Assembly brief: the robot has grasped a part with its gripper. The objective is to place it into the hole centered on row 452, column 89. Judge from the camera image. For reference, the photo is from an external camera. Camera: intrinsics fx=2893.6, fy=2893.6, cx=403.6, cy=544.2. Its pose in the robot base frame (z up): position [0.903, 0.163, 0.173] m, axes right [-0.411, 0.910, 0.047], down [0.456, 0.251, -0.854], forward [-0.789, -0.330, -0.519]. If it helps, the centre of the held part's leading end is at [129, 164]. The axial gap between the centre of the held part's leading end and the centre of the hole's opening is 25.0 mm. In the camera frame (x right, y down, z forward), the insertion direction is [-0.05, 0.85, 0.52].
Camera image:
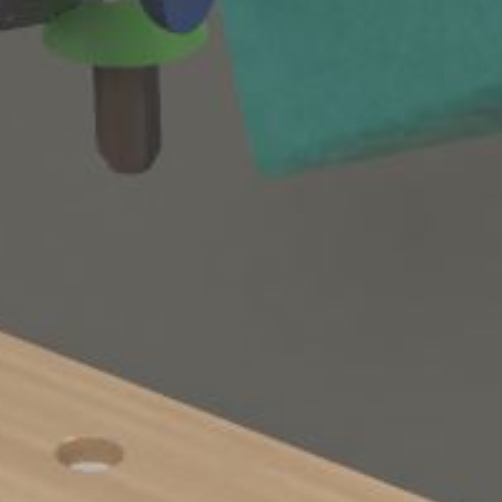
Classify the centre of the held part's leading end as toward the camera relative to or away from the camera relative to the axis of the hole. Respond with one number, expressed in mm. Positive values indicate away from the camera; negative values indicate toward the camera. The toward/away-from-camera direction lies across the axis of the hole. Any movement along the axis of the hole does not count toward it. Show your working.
Tip at [129, 164], hole at [89, 452]
Gap along the axis ≈ 25.0 mm
Pushed straight in, it lands at [130, 377]
Its miss has a component of 74.9 px away from the camera
Scale that way ≈ 4.54 px/mm
Offset = 74.9 / 4.54 = 16.5 mm
Answer: 16.5

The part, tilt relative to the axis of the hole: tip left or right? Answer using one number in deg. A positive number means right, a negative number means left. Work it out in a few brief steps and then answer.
Tip at [129, 164]
10 mm back along its center line: [126, 75]
If it were straight, that would be at [129, 74]
The difference has a component of 3.3 px left
At about 9.82 px/mm, that's 3.3 / 9.82 = 0.3 mm
Its top leans asin(0.3 / 10) = 2° that way, so its tip points right
Answer: 2

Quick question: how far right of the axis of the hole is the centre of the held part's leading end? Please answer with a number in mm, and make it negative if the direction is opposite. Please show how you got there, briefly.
Tip at [129, 164], hole at [89, 452]
Gap along the axis ≈ 25.0 mm
Pushed straight in, it lands at [130, 377]
Its miss has a component of 40.8 px right
Scale that way ≈ 9.47 px/mm
Offset = 40.8 / 9.47 = 4.3 mm
Answer: 4.3

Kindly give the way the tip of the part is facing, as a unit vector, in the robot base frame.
[-0.04, 0.01, -1.00]

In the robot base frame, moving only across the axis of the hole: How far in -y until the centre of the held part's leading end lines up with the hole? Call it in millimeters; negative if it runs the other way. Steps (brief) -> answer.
Move right ≈ -4.3 mm, along [-0.49, 0.87, 0.00]
Move away from the camera ≈ -16.5 mm, along [-0.87, -0.49, 0.00]
y: -4.3 × 0.87 + -16.5 × -0.49 = 4.3 mm
Answer: -4.3

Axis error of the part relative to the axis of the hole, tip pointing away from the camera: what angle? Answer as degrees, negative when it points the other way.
2

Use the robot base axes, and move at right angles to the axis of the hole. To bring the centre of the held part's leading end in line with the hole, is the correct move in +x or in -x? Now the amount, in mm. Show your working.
Move right ≈ -4.3 mm, along [-0.49, 0.87, 0.00]
Move away from the camera ≈ -16.5 mm, along [-0.87, -0.49, 0.00]
x: -4.3 × -0.49 + -16.5 × -0.87 = 16.5 mm
Answer: +x, 16.5 mm

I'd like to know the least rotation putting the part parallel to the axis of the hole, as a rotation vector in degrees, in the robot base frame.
[-1, -3, 0]

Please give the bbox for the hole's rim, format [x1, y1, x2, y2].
[55, 435, 124, 469]

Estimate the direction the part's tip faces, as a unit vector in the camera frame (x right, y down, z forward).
[-0.02, 0.84, 0.55]
